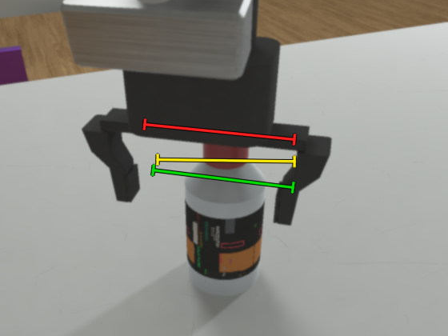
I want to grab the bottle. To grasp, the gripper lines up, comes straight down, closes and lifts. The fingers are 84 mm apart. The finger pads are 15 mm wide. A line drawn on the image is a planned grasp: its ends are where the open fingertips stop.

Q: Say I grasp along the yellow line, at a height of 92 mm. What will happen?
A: It's held firmly, and lifts cleanly.
